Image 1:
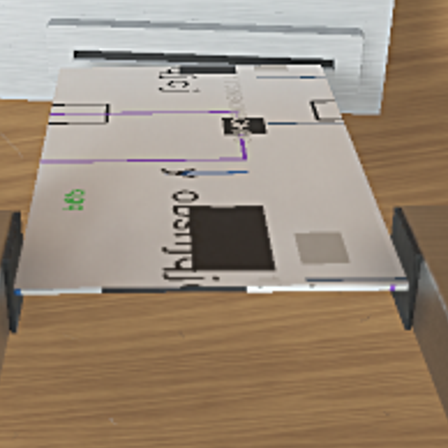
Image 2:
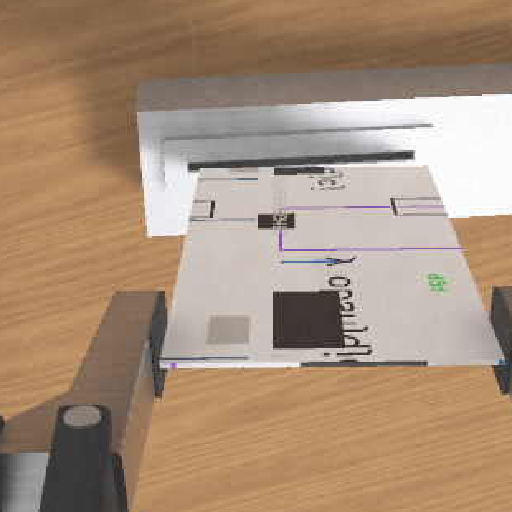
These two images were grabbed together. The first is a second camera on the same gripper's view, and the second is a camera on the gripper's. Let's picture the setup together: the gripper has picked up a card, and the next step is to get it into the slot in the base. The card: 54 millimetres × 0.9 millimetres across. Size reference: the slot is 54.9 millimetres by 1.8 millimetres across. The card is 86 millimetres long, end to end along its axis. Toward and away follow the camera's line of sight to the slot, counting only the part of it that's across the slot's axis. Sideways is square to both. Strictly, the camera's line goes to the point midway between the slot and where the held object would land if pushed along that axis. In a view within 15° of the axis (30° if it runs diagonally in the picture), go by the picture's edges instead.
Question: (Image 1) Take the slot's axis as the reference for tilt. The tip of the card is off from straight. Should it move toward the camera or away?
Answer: toward
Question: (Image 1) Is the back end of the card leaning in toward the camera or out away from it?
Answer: toward
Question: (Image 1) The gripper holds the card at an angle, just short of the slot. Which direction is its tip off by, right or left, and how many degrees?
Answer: Left, 7 degrees
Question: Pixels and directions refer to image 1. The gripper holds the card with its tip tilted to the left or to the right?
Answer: The tip is tilted to the left.
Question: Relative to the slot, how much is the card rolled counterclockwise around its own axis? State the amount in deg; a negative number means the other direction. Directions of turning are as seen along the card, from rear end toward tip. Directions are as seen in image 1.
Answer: 0
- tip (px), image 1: [189, 67]
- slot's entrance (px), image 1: [201, 59]
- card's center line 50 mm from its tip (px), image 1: [199, 174]
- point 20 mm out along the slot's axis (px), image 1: [191, 102]
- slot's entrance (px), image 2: [302, 161]
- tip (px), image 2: [313, 168]
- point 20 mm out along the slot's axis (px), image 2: [316, 185]
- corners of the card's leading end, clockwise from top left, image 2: [205, 168], [422, 165], [421, 168], [205, 171]
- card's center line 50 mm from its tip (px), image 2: [322, 262]
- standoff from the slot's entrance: 5.0 mm
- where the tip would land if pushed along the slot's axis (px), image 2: [310, 162]
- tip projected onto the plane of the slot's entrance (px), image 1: [192, 57]
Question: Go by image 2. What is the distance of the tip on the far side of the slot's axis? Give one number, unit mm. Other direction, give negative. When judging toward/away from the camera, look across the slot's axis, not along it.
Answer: 1.3
